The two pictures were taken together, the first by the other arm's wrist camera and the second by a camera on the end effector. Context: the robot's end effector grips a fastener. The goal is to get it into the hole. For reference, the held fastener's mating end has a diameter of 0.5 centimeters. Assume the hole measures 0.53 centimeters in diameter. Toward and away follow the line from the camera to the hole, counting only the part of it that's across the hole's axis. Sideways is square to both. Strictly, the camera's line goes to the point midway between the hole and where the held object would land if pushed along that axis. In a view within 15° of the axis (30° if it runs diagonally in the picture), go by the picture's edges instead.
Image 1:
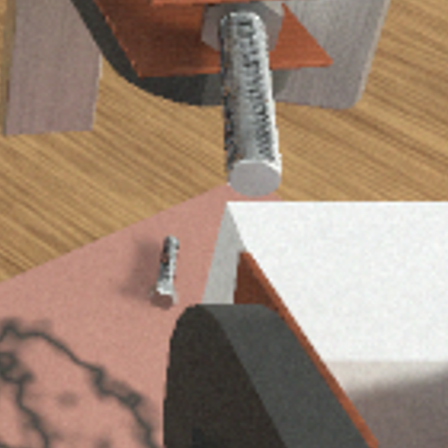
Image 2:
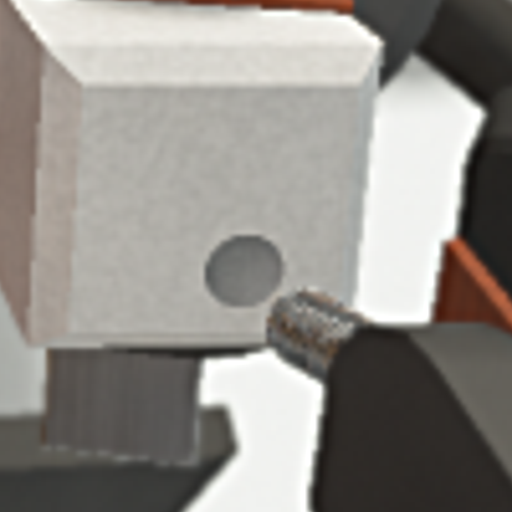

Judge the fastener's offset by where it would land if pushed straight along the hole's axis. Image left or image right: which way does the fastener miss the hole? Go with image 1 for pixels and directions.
Image right
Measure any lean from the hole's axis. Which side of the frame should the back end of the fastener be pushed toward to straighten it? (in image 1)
Left
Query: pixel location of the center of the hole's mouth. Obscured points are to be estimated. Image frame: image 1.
(277, 260)
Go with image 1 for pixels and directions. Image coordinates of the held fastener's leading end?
(254, 179)
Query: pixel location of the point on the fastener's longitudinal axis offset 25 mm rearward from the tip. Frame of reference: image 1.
(240, 20)
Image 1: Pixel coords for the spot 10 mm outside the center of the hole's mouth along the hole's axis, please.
(242, 181)
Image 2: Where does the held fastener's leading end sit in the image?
(302, 327)
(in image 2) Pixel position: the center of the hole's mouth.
(244, 271)
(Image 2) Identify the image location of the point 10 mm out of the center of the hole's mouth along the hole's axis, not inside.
(299, 343)
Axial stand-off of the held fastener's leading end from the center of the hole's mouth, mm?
10 mm
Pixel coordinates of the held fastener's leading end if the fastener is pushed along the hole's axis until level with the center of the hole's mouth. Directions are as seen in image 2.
(245, 255)
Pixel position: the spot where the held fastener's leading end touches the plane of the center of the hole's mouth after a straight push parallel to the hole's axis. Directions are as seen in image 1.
(291, 260)
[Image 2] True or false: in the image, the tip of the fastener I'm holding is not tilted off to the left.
False
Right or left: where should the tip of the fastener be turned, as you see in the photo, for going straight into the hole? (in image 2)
right
